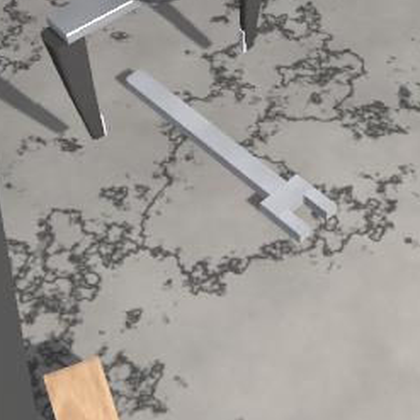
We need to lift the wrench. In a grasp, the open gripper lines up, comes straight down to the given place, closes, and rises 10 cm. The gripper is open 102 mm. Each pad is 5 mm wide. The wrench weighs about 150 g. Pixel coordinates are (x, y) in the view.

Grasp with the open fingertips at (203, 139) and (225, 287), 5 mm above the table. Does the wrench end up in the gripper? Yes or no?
No
